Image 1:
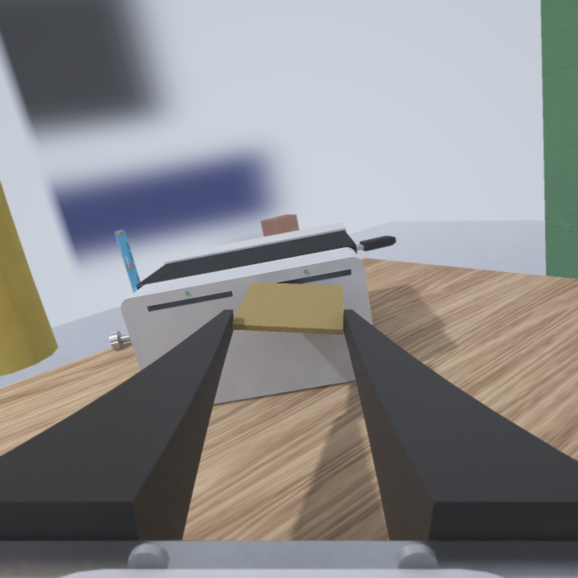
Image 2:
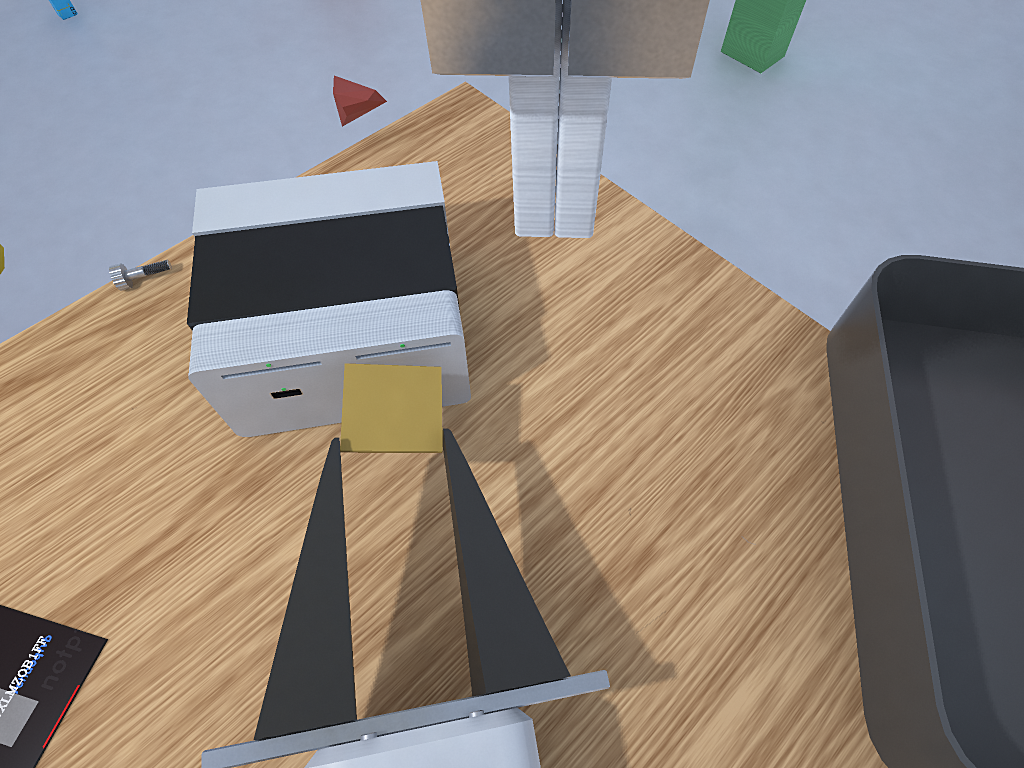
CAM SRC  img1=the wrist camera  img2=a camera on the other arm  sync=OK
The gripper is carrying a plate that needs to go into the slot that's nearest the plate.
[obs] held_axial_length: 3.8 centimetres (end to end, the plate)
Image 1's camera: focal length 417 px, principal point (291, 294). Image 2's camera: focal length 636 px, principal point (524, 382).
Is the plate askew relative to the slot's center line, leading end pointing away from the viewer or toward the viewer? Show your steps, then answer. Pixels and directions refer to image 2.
If it were straight, the plate would be seen about 57° from end-on
It's seen about 65° from end-on
Its tail end leans 65 - 57 = 8° away from the viewer, so its leading end points toward the viewer
Answer: Toward
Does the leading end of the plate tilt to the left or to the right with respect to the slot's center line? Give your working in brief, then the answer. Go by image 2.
Leading end at (393, 366)
30 mm back along its center line: (392, 432)
If it were straight, that would be at (399, 428)
The difference has a component of 8.2 px to the left
At about 2.51 px/mm, that's 8.2 / 2.51 = 3.3 mm
Its tail end leans asin(3.3 / 30) = 6° that way, so its leading end points to the right
Answer: Right
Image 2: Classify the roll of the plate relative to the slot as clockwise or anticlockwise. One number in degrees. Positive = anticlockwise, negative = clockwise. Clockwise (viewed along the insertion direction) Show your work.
Across its leading end, its midline runs from (344, 364) to (441, 367)
Matched to the slot, that would run from (345, 368) to (441, 364)
So it's rolled about 11° clockwise
Answer: -11
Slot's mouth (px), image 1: (307, 280)
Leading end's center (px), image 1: (296, 286)
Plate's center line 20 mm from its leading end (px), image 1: (292, 306)
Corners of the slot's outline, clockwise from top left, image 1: (263, 285), (351, 269), (352, 275), (264, 291)
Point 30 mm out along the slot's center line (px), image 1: (309, 299)
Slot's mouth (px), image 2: (403, 350)
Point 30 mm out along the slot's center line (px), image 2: (410, 411)
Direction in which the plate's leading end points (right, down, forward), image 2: [-0.06, -0.92, 0.39]
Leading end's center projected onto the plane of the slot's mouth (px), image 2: (392, 352)
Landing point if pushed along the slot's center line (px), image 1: (296, 282)
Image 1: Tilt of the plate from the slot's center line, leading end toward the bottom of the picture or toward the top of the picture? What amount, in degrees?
9° up
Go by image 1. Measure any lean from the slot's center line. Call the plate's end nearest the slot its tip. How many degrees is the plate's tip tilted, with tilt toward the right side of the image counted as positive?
5°
